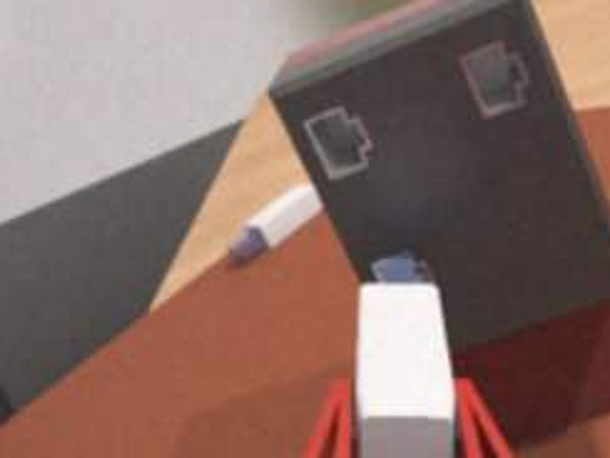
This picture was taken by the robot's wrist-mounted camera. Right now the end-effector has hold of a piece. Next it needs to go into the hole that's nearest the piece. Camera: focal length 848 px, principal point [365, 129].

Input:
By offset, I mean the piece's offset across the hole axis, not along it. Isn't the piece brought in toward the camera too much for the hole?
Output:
Yes

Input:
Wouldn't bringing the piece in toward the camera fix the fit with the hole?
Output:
No

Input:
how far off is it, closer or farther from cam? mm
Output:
closer, 4.2 mm

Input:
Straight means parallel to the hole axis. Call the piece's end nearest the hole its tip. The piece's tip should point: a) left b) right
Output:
b

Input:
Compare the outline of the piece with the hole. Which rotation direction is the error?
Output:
Clockwise

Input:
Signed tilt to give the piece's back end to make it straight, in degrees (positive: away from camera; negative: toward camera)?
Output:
+3°

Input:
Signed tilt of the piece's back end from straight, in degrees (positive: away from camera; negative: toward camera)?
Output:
-3°

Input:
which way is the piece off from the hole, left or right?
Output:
left

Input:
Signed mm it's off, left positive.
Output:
1.4 mm

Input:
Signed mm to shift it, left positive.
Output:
-1.4 mm
